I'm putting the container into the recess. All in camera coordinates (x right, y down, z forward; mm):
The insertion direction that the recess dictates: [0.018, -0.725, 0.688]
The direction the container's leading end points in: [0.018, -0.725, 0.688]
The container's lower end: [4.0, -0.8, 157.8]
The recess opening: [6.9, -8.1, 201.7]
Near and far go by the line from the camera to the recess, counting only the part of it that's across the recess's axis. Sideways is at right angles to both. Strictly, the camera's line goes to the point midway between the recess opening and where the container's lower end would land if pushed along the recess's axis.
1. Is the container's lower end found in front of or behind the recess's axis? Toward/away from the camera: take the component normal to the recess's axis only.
in front

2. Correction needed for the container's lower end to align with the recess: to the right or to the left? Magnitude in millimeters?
1.6 mm right

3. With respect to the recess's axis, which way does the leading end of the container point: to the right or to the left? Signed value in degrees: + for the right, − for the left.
0
